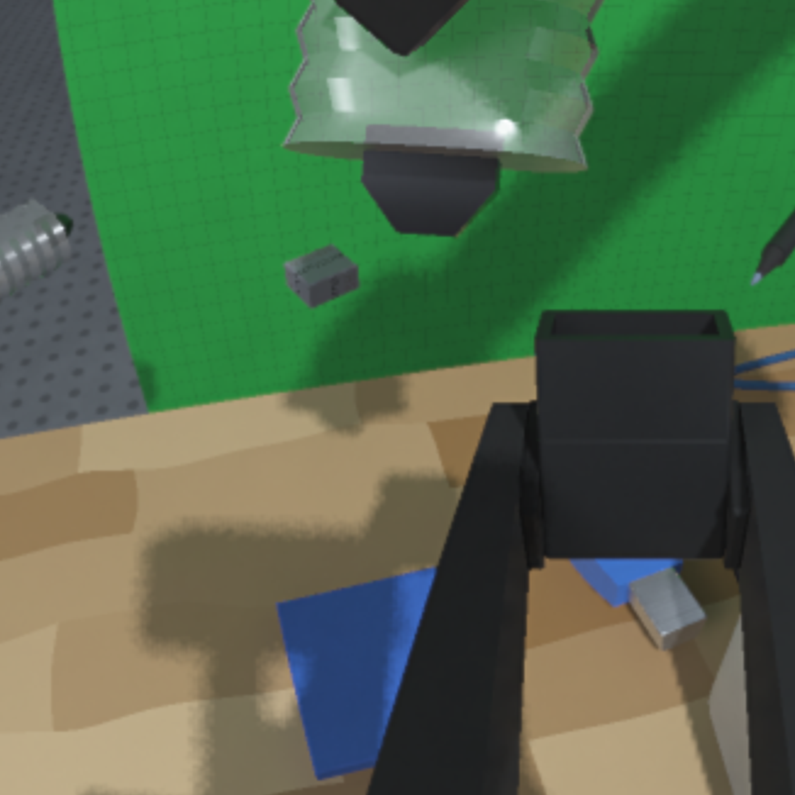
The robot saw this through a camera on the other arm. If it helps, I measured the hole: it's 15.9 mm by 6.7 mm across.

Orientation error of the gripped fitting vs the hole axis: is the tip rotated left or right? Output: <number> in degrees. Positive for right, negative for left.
-7
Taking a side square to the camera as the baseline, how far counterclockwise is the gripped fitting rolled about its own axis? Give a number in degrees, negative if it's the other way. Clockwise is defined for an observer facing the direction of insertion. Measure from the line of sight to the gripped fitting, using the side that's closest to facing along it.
-9
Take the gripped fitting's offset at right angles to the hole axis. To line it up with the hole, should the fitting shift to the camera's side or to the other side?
the camera's side
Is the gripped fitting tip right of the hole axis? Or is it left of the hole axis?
Left
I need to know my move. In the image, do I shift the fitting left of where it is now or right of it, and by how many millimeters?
Right of it, 21.5 mm
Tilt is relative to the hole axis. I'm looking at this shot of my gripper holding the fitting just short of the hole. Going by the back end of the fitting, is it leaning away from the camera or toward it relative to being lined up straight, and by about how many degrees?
Away from the camera, 14°
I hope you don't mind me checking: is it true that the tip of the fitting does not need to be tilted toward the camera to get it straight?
Yes
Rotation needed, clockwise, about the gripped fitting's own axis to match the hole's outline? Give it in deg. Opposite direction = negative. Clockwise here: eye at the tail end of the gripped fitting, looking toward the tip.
3
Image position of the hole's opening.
[634, 323]
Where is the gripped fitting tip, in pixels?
[426, 235]
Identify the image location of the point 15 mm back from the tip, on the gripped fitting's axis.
[439, 106]
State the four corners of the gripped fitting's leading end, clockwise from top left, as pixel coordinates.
[396, 233], [454, 236], [457, 237], [400, 233]
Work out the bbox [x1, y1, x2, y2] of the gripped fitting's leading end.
[396, 233, 457, 237]
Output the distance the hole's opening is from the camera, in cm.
8.9 cm
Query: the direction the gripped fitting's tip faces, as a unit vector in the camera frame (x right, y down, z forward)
[-0.10, 0.98, 0.19]
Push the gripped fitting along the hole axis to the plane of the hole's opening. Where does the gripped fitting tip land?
[429, 279]
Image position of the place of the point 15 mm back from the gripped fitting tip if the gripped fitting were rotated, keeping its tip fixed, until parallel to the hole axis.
[420, 105]
